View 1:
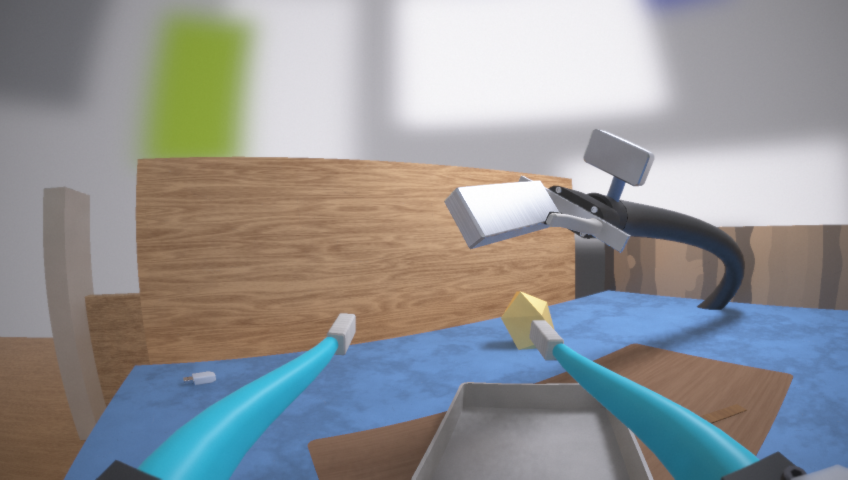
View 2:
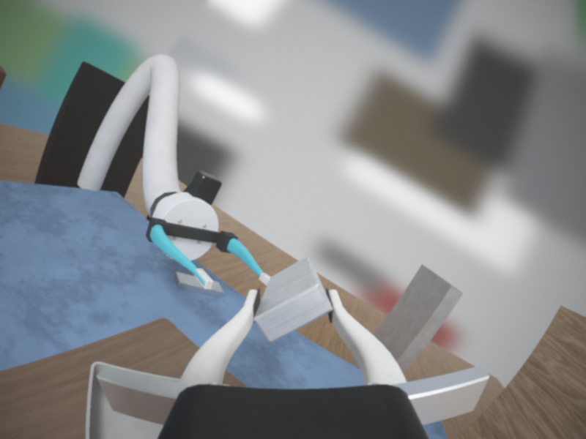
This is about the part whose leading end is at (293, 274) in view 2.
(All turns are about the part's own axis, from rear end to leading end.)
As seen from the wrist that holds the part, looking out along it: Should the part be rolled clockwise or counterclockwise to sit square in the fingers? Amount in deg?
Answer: Clockwise, 30°
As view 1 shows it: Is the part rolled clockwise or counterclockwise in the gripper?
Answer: Clockwise
